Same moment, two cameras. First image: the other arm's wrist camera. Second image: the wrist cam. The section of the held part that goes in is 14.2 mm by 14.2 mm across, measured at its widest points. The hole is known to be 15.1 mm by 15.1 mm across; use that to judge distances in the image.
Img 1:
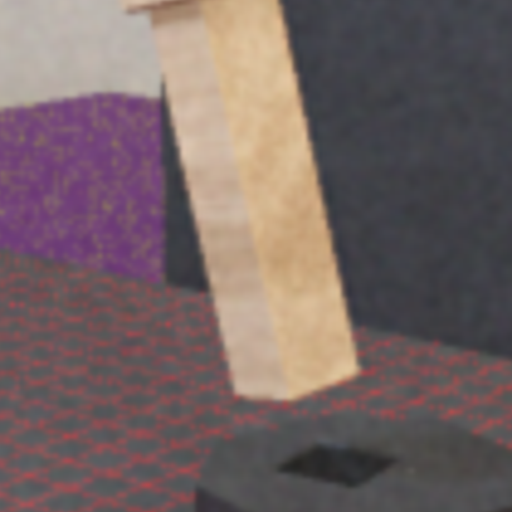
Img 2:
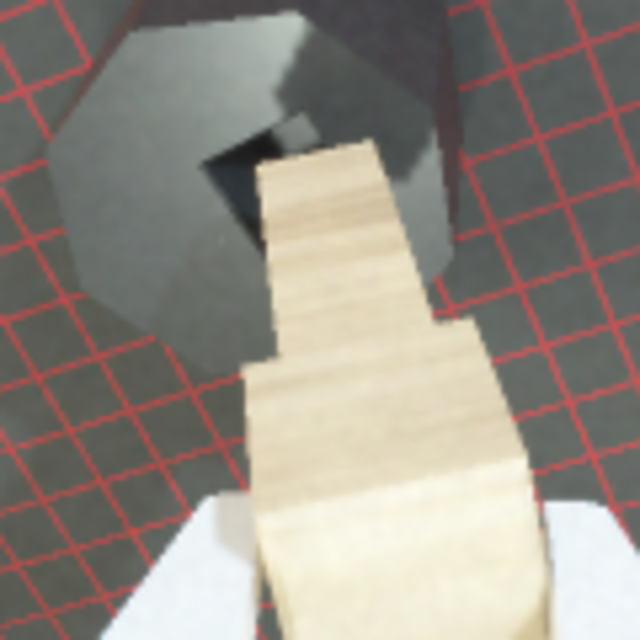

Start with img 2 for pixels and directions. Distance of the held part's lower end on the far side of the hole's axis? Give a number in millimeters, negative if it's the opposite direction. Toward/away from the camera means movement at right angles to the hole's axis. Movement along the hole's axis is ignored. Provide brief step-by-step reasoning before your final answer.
Img 2: tip at [326, 206], hole at [284, 187]
Img 1: tip at [297, 386], hole at [336, 462]
Let g be the gap along the axis, d the offset away from img 2's camera, and s the offset to the right in img 2
s ≈ 5.6 mm
In img 2 it looks 0.9 mm out along the axis: 0.47 g + 0.88 d - 0.02 s = 0.9
In img 1 it looks 12.0 mm out along the axis: 0.94 g + 0.1 d + 0.33 s = 12.0
Solving: g = 11.3 mm, d = -4.9 mm
=> -4.9
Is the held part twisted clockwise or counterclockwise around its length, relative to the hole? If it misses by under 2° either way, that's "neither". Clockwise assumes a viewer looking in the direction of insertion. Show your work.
Across its tip, its midline runs from [272, 217] to [380, 195]
Matched to the hole, that would run from [279, 234] to [373, 177]
So it's rolled about 20° clockwise
=> clockwise
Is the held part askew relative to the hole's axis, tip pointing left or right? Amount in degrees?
left, 8°
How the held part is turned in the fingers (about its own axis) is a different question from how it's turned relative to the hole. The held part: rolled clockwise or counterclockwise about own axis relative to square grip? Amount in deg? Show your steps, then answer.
Across its tip, its midline runs from [272, 217] to [380, 195]
Square in the fingers, that would run from [270, 207] to [380, 205]
So it's rolled about 12° counterclockwise
=> counterclockwise, 12°
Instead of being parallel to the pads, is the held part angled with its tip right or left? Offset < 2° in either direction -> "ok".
left
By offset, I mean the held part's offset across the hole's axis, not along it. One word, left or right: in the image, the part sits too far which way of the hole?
right
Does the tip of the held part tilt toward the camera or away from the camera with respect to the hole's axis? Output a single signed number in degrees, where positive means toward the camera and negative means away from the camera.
-11
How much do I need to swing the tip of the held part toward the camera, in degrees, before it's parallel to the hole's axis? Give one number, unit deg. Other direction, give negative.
11
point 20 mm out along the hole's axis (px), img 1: [337, 341]
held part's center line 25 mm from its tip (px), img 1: [263, 233]
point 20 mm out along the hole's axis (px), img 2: [263, 264]
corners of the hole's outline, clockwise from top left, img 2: [203, 166], [302, 113], [365, 208], [266, 257]
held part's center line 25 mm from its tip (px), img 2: [343, 282]
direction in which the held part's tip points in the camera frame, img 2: [-0.10, -0.39, 0.92]
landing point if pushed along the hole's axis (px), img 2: [335, 164]
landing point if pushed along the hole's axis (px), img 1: [297, 453]
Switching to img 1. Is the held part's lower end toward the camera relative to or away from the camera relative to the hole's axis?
away
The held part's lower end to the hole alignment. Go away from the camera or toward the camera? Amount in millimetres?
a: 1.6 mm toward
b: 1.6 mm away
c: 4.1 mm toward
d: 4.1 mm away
c
